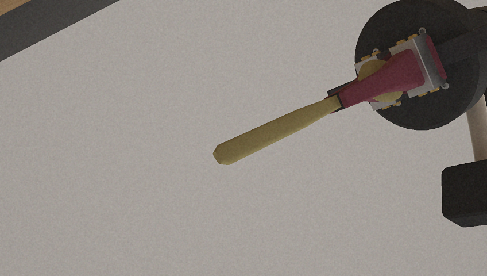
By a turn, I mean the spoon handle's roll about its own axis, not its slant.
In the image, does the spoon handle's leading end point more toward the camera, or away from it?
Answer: Toward
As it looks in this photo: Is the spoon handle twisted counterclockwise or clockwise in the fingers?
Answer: Counterclockwise
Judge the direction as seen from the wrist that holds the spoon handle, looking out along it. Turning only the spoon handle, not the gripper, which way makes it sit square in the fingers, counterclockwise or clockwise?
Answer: Counterclockwise
